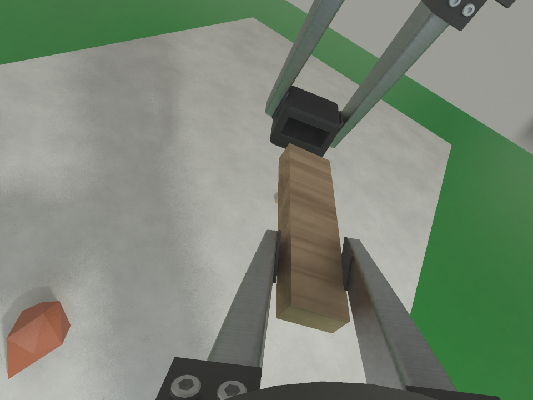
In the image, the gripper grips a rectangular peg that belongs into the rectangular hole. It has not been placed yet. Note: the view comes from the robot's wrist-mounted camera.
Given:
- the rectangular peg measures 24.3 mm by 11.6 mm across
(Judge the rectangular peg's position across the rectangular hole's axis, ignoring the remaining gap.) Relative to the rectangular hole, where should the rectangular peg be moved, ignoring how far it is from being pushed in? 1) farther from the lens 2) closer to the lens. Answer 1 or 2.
2
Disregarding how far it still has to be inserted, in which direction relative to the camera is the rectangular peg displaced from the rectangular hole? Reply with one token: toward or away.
away
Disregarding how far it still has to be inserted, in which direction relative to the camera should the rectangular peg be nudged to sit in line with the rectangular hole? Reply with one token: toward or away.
toward
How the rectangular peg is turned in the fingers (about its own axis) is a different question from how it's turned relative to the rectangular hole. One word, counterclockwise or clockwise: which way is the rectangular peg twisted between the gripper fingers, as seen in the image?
clockwise
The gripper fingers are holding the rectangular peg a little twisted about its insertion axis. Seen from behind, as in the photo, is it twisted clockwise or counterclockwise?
Clockwise
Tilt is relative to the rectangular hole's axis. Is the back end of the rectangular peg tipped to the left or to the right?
right
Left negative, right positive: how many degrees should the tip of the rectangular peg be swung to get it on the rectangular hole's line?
4°
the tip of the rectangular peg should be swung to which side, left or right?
right
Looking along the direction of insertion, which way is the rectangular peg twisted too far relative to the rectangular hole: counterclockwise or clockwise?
clockwise
